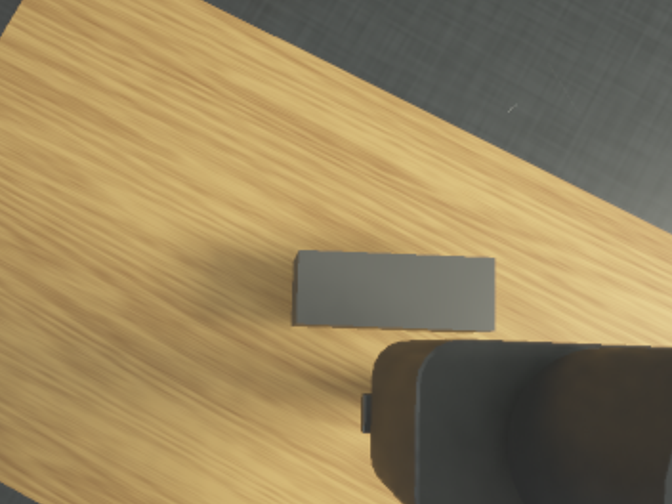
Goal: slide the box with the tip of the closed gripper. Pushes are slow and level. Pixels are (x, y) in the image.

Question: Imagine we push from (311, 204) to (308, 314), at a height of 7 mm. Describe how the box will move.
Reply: It slides, and turns counterclockwise by about 40° (seen from above).
